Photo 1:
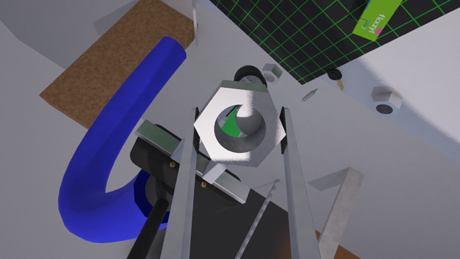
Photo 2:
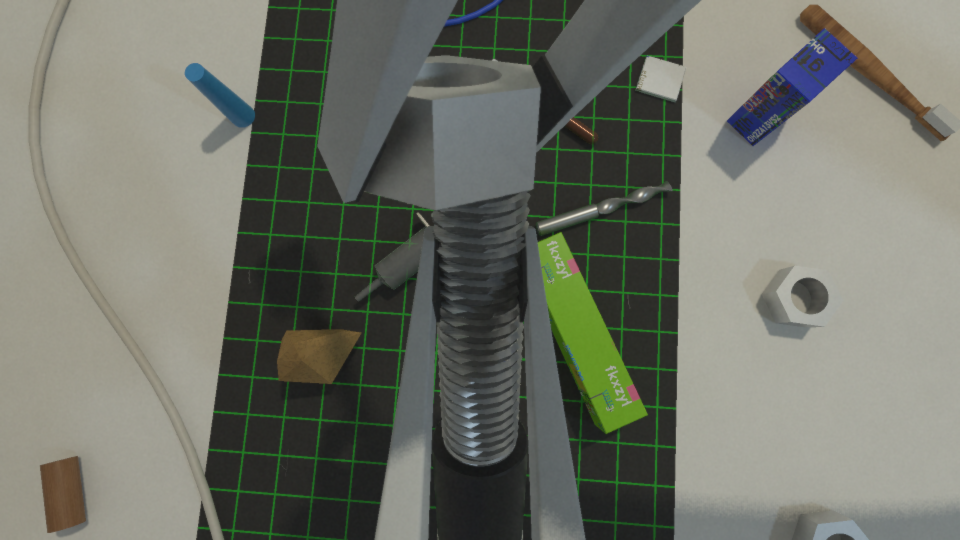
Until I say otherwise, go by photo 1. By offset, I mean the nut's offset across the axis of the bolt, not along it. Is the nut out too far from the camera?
No
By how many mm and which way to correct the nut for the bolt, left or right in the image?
9 mm right
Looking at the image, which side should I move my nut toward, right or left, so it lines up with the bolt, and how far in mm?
Right, 9 mm
